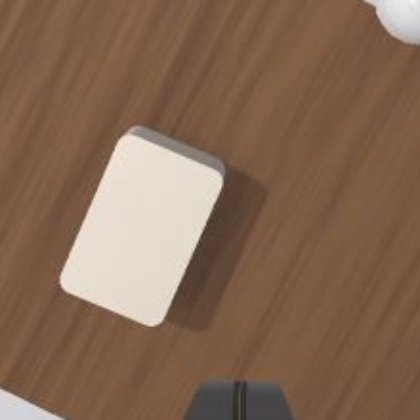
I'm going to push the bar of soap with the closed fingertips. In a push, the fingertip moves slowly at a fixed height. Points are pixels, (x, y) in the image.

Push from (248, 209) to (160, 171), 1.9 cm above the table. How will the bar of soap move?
It slides, and turns counterclockwise by about 35° (seen from above).

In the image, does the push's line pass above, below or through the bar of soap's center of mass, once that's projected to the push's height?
Above it

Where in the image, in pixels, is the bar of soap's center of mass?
(144, 223)

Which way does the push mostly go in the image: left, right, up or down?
left
